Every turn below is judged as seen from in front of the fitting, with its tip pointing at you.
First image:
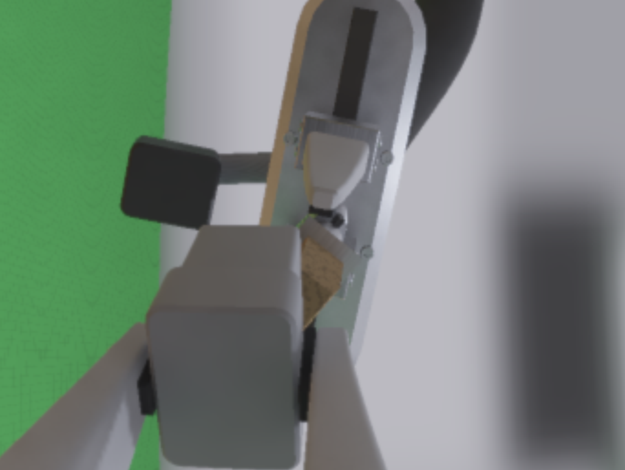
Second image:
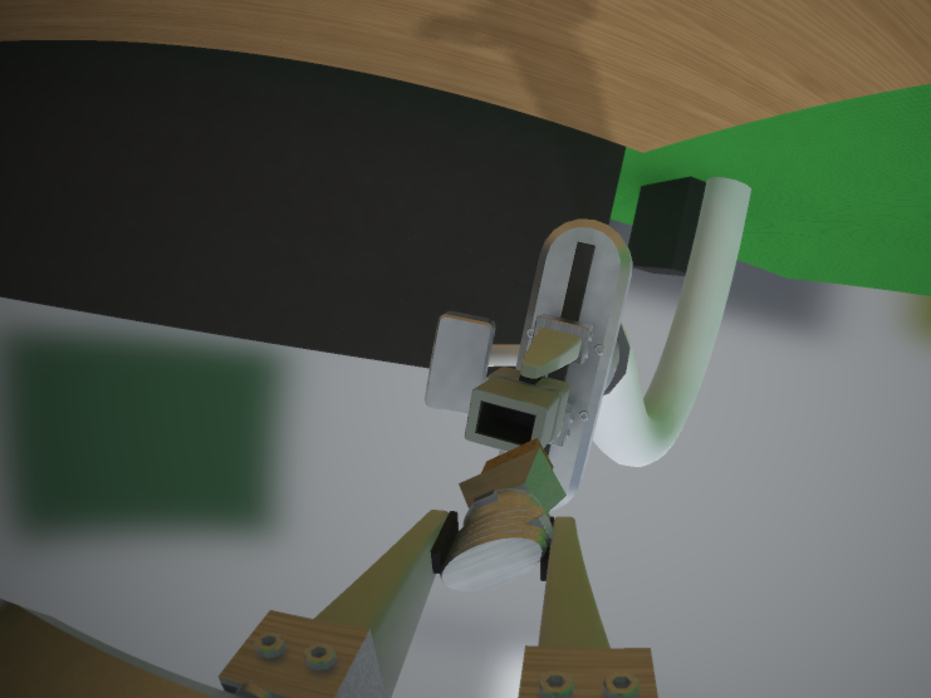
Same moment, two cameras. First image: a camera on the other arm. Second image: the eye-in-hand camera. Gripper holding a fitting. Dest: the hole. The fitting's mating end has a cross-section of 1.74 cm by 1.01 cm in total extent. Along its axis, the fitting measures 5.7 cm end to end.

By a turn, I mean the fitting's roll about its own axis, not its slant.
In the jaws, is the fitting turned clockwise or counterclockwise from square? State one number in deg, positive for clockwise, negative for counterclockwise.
27.8
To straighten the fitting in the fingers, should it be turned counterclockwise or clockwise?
Counterclockwise
